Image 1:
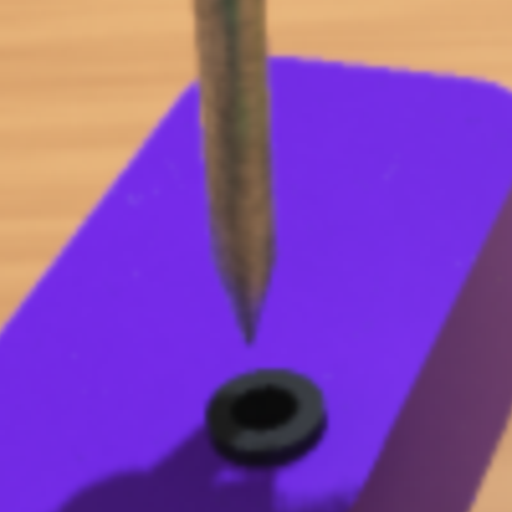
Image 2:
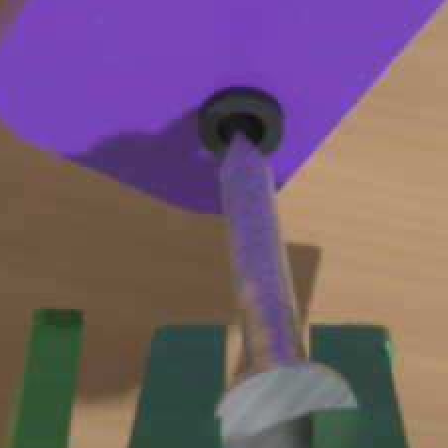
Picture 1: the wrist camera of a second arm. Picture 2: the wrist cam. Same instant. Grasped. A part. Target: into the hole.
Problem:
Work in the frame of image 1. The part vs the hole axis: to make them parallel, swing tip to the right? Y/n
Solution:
yes

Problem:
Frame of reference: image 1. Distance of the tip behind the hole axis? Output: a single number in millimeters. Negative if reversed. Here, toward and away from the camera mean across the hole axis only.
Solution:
3.6

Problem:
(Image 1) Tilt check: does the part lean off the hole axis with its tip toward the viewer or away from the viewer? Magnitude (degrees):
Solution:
10° toward

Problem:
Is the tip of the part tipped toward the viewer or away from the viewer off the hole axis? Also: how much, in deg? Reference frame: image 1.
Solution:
10° toward
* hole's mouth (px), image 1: (264, 408)
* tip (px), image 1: (249, 343)
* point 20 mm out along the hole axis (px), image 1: (236, 229)
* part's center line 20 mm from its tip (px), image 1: (237, 135)
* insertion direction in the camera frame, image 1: [0.10, 0.74, 0.67]
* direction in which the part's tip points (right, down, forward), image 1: [0.03, 0.85, 0.53]
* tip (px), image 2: (238, 134)
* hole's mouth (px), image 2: (241, 130)
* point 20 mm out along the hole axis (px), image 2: (239, 244)
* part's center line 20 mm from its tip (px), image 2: (254, 229)
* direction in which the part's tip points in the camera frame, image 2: [-0.10, -0.47, 0.87]
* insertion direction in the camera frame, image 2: [0.00, -0.61, 0.79]
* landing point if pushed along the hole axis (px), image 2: (239, 108)
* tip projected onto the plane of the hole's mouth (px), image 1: (256, 383)

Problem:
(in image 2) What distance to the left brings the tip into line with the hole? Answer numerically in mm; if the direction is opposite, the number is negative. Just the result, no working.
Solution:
-0.3

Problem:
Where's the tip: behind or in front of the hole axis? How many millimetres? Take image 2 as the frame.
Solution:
3.6 mm in front

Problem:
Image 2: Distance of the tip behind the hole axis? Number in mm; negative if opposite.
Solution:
-3.6
